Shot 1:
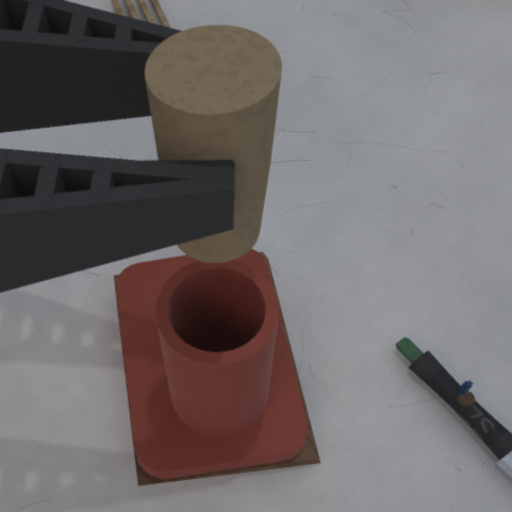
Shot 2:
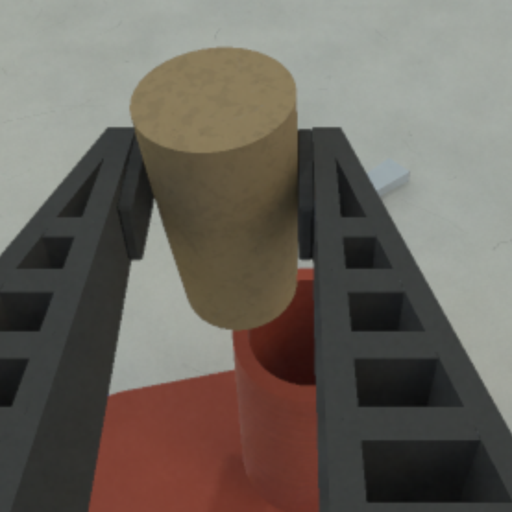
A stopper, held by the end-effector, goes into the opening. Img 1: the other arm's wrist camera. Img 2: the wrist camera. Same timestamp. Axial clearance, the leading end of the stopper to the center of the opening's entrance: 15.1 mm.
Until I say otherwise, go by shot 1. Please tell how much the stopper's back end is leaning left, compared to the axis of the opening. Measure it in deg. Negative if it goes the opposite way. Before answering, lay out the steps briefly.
Tip at [215, 227]
30 mm back along its center line: [213, 119]
If it were straight, that would be at [213, 125]
The difference has a component of 0.6 px right
At about 5.63 px/mm, that's 0.6 / 5.63 = 0.1 mm
Its back end leans asin(0.1 / 30) = 0° that way
Answer: 0
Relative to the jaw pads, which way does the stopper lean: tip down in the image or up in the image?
down
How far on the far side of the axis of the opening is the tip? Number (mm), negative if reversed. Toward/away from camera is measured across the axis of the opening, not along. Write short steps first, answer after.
Shot 1: tip at [215, 227], opening at [216, 308]
Shot 2: tip at [241, 281], opening at [307, 329]
Let g be the gap along the axis, d the offset away from shot 1's camera, and s the offset to the right in shot 1
s ≈ 0.3 mm
In shot 1 it looks 17.5 mm out along the axis: 0.5 g + 0.87 d = 17.5
In shot 2 it looks 7.4 mm out along the axis: 0.54 g - 0.08 d + 0.84 s = 7.4
Solving: g = 14.9 mm, d = 11.5 mm
Answer: +11.5
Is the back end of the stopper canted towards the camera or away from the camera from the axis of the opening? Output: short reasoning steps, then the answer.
Tip at [215, 227]
30 mm back along its center line: [213, 119]
If it were straight, that would be at [213, 125]
The difference has a component of 6.2 px away from the camera
At about 4.11 px/mm, that's 6.2 / 4.11 = 1.5 mm
Its back end leans asin(1.5 / 30) = 3° that way, so its tip points towards the camera
Answer: away
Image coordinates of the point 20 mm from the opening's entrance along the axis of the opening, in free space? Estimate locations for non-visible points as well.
[215, 259]
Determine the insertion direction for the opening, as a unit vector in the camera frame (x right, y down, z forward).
[0.09, 0.49, 0.87]
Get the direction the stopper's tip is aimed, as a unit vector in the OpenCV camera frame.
[0.09, 0.53, 0.84]
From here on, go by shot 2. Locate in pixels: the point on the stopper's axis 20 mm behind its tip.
[229, 201]
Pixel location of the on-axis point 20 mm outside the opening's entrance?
[309, 261]
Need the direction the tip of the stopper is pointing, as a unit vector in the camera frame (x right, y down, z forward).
[0.05, 0.78, 0.62]
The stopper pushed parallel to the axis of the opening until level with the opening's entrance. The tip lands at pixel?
[245, 331]
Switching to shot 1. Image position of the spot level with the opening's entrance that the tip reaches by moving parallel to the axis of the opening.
[216, 266]
